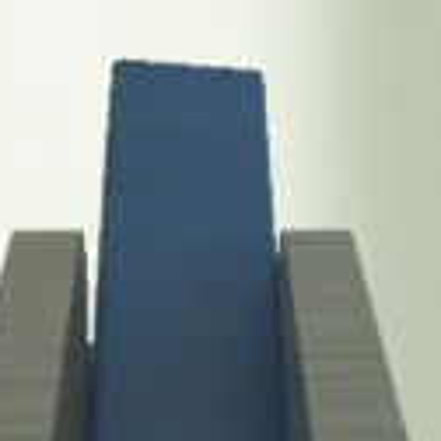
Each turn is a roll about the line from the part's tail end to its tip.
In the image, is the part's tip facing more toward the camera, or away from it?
away

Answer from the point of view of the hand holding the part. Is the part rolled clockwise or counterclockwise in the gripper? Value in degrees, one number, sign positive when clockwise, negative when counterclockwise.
+5

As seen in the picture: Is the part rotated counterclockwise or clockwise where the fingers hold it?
clockwise
